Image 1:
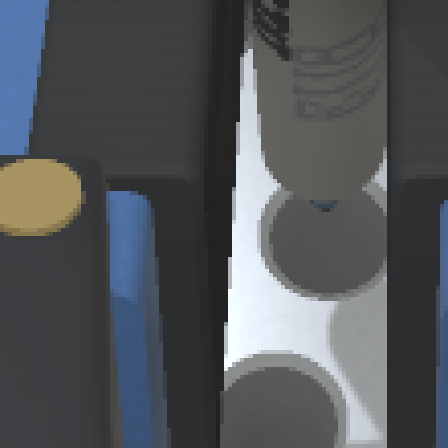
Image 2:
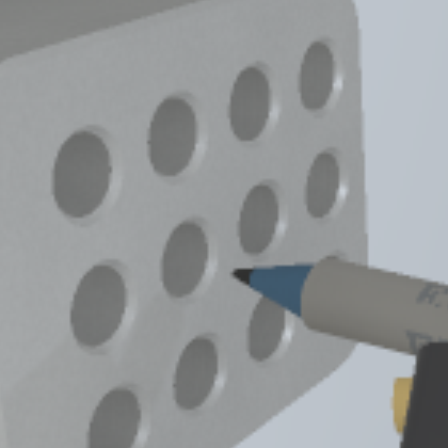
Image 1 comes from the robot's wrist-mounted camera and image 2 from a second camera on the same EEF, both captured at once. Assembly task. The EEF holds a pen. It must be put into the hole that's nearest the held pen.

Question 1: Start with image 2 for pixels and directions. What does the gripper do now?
Move the pen 1 mm away from the camera. Then push it straight in.
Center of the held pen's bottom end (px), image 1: (326, 206)
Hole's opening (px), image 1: (329, 233)
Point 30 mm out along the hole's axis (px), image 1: (316, 63)
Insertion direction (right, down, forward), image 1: [0.00, 0.50, 0.87]
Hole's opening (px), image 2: (190, 260)
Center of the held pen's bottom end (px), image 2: (234, 273)
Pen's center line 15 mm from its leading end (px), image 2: (340, 298)
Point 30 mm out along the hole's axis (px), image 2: (405, 304)
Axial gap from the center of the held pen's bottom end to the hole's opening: 7 mm
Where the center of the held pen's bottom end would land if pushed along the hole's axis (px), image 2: (187, 263)
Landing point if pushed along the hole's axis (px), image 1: (328, 241)

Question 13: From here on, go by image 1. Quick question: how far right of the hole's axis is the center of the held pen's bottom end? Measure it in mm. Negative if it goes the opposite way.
0
